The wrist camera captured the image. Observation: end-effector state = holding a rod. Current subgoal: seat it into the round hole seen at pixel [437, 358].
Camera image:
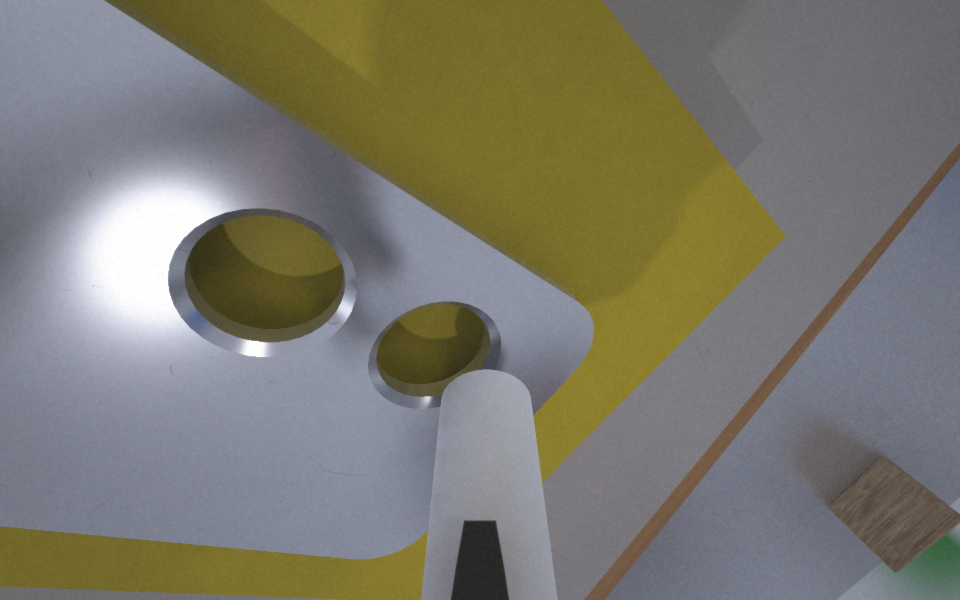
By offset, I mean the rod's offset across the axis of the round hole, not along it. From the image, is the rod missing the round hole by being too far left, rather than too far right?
No
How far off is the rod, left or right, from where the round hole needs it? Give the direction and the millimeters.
6 mm right
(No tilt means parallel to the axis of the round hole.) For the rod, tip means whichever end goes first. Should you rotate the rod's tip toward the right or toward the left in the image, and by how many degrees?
Toward the left, 17°
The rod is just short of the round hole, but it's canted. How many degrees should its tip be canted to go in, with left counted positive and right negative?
+17°
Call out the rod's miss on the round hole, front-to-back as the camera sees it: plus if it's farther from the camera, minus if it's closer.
+14 mm
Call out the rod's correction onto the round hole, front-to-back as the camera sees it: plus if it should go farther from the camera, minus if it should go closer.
-14 mm
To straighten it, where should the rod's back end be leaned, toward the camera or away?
It should be leaned away from the camera.
